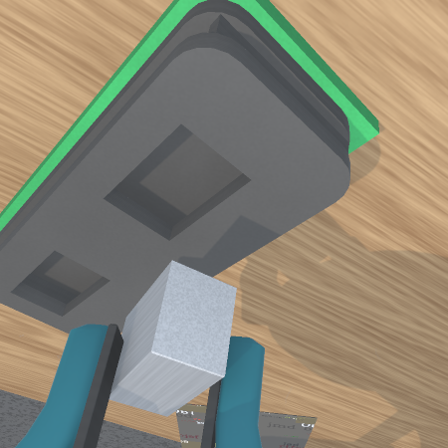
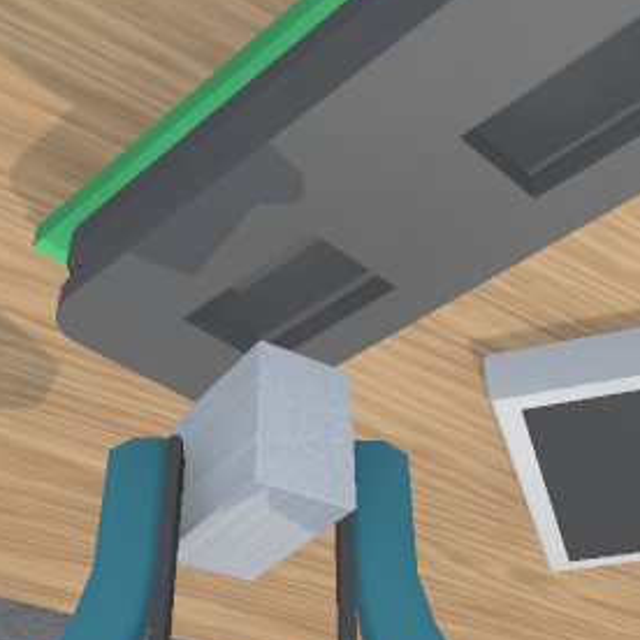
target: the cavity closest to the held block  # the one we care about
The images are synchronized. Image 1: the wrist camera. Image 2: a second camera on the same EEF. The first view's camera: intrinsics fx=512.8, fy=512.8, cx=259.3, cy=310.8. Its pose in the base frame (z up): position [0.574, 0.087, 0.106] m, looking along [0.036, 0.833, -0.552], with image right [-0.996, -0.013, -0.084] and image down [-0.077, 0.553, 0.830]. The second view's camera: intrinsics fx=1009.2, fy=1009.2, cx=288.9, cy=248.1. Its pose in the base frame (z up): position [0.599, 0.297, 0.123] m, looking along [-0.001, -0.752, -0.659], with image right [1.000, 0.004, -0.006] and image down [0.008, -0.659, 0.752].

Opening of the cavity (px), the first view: (174, 189)
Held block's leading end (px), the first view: (178, 302)
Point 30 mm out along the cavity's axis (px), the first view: (147, 298)
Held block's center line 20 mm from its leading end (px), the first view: (160, 388)
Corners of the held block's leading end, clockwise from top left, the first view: (172, 259), (236, 287), (183, 337), (126, 316)
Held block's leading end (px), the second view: (257, 400)
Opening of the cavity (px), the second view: (287, 303)
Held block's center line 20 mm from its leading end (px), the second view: (253, 534)
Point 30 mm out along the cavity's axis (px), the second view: (285, 469)
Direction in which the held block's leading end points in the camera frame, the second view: [0.01, -0.75, 0.66]
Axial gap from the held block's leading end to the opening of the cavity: 24.2 mm
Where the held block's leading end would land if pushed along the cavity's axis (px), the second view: (261, 267)
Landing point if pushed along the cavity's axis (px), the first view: (195, 219)
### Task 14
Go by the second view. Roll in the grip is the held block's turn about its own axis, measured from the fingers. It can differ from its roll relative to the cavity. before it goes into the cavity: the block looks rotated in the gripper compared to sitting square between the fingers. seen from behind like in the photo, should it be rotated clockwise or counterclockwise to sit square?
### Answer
counterclockwise
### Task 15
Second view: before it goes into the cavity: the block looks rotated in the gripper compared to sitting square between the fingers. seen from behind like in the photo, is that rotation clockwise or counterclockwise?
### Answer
clockwise
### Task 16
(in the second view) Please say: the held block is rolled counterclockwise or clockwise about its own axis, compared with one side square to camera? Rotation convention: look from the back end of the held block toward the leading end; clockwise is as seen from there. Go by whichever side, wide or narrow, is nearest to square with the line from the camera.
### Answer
Clockwise
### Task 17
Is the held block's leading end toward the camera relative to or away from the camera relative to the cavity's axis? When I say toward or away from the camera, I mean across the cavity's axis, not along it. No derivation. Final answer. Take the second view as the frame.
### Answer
Toward
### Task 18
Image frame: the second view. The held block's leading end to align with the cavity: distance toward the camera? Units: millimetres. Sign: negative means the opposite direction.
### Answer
-9.0
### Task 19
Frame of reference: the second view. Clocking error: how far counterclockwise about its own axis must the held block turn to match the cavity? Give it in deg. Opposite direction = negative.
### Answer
-12
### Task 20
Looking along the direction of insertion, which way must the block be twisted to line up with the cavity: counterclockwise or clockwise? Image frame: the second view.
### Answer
clockwise
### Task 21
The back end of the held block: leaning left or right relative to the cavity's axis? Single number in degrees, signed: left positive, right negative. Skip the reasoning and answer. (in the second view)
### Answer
0
